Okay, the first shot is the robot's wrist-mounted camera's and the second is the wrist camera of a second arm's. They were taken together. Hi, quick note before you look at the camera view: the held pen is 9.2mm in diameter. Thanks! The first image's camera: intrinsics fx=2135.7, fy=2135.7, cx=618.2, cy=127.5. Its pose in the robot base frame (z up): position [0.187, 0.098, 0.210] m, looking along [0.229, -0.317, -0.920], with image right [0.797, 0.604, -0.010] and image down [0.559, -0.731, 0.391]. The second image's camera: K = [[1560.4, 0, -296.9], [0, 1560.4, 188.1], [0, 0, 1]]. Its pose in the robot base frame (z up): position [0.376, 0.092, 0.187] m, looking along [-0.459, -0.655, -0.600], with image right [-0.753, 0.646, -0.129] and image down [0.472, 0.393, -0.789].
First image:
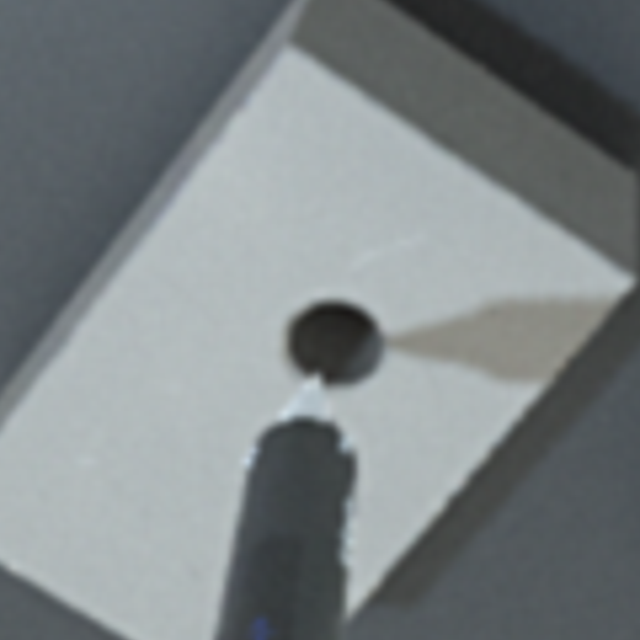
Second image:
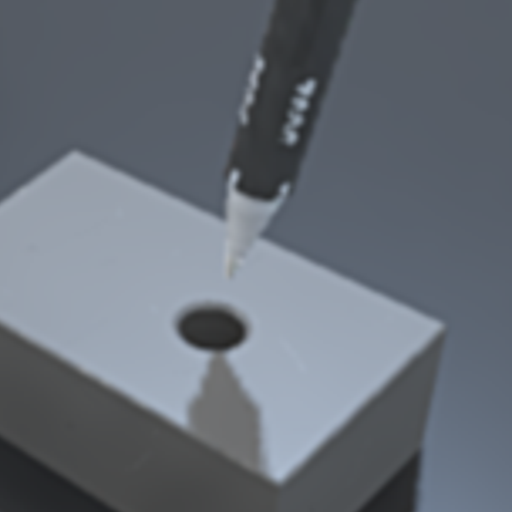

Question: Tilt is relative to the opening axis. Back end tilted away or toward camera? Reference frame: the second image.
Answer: toward
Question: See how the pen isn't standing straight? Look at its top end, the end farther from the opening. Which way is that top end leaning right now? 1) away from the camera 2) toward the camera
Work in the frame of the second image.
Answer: 2
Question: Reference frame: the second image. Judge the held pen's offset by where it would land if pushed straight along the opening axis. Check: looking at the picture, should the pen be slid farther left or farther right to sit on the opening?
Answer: Farther left
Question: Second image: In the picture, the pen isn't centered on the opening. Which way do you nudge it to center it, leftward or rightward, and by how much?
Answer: Leftward, 1.6 mm
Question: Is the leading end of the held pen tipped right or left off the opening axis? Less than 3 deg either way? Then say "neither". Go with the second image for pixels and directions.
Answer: Left
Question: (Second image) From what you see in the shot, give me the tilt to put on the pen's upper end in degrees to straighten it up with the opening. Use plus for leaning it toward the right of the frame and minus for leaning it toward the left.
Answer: -8.0°
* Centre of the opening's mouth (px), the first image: (335, 348)
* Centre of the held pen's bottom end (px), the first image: (314, 380)
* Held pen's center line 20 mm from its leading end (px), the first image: (302, 468)
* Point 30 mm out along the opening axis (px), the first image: (289, 518)
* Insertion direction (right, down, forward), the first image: [0.01, -0.39, 0.92]
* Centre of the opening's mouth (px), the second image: (212, 326)
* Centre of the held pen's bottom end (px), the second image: (228, 276)
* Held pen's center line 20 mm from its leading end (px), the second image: (260, 174)
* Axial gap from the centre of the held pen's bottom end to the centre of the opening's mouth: 9.2 mm
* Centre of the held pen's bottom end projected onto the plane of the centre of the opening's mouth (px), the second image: (224, 323)
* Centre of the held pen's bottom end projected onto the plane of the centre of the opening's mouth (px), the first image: (328, 333)
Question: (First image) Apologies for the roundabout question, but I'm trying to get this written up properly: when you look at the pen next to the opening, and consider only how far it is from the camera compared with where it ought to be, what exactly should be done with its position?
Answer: Move it farther from the camera
